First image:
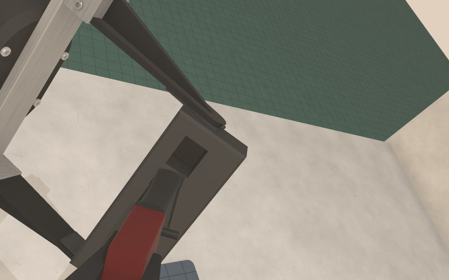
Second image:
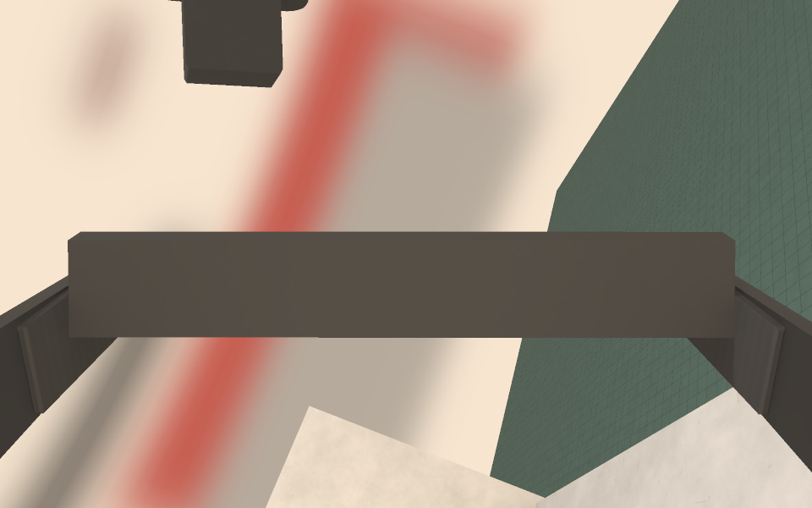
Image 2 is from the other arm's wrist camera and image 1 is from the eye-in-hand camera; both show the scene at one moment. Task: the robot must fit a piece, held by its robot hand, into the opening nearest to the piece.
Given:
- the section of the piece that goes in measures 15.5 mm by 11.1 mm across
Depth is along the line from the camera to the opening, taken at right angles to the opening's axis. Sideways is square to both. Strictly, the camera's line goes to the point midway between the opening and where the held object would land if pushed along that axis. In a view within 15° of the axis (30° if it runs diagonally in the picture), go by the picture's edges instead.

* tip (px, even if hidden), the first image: (168, 187)
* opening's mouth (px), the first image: (186, 157)
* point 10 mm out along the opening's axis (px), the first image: (182, 165)
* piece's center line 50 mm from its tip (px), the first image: (136, 251)
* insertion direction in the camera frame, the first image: [0.09, -0.30, 0.95]
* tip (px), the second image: (232, 78)
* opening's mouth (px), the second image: (206, 232)
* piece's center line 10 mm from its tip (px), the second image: (230, 19)
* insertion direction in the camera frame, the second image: [0.00, 1.00, 0.03]
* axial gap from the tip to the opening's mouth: 26.5 mm
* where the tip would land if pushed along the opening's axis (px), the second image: (233, 232)
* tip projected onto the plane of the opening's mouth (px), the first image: (180, 164)
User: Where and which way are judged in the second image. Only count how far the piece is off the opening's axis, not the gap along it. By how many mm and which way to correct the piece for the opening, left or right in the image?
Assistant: 4.5 mm left
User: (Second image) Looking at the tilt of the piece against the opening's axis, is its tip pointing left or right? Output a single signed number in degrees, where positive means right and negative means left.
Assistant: 1.5
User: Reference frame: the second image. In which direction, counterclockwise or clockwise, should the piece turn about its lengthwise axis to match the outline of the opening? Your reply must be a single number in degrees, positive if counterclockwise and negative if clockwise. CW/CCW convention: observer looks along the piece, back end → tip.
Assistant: -20.4
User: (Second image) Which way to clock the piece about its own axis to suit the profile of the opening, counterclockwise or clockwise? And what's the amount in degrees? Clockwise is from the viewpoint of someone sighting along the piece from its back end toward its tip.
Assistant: clockwise, 20.4°
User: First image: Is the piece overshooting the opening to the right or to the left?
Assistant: left
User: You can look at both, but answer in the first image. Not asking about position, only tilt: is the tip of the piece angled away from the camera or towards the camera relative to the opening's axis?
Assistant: away
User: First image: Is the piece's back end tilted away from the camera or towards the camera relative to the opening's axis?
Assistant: towards
